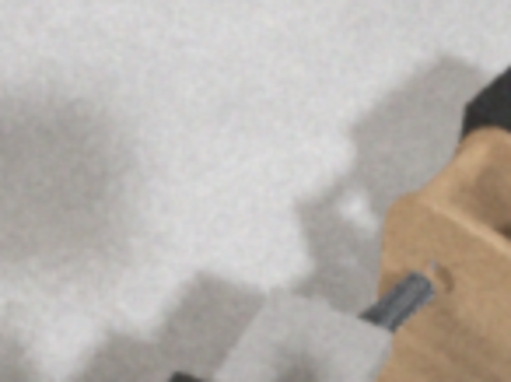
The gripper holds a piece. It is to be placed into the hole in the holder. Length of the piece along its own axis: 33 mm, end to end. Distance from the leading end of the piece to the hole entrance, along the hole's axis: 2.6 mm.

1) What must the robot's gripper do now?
Swing the piece's tail end 2° down in the image, pivoting on its tip. Move the piece 0.9 mm down in the image and 1.1 mm closer to the camera. Then guide it straight in.
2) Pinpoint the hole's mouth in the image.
(438, 276)
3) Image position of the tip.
(422, 284)
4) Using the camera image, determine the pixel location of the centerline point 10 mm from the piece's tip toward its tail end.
(384, 318)
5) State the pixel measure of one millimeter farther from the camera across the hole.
3.5
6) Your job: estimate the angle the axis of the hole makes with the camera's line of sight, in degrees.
55
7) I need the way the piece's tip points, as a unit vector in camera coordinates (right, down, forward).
[0.66, -0.63, 0.41]
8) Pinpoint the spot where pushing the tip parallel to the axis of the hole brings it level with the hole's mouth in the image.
(431, 275)
